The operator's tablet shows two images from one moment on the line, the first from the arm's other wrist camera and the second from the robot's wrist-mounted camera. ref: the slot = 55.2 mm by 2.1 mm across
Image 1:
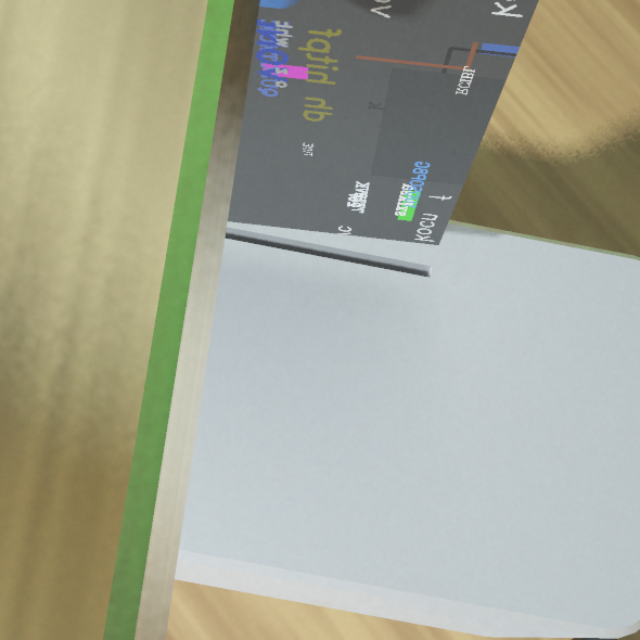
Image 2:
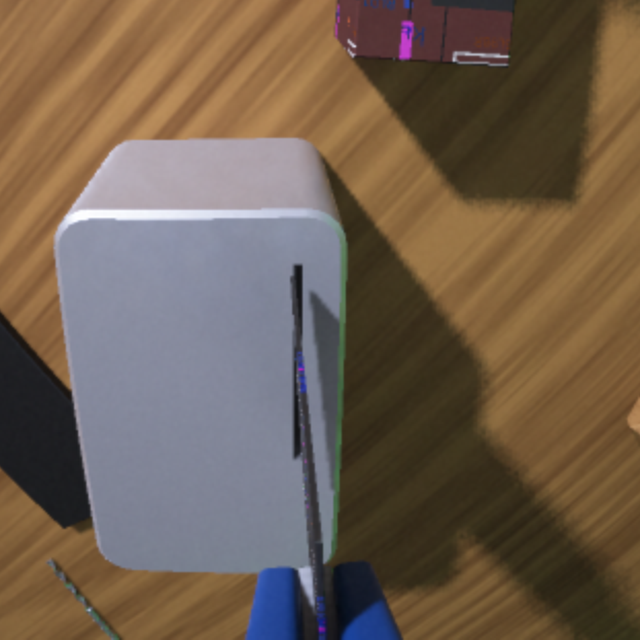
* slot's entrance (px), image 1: (271, 241)
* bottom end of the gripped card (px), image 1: (272, 224)
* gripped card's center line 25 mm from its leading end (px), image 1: (271, 143)
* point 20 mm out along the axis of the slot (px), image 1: (278, 184)
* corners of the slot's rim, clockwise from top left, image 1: (112, 205), (430, 266), (428, 277), (110, 216)
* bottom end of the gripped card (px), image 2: (299, 384)
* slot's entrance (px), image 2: (297, 370)
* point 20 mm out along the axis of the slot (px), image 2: (302, 418)
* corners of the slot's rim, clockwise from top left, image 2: (293, 265), (302, 265), (301, 458), (293, 459)
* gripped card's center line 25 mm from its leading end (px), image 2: (304, 444)
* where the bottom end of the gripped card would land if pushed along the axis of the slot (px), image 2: (297, 369)
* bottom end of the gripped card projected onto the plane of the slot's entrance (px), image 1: (270, 241)

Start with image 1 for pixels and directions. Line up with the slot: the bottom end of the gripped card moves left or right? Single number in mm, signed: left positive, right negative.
-0.1

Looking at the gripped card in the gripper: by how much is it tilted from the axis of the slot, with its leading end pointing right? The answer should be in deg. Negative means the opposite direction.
4

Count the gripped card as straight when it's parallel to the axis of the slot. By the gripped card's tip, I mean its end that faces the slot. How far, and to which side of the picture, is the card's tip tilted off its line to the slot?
4° to the right

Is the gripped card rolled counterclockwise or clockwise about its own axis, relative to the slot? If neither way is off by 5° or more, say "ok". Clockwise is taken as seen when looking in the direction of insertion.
ok

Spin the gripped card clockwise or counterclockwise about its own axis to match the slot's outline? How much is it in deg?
3° clockwise

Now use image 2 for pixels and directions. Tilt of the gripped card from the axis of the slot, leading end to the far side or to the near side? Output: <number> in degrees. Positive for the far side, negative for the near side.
4
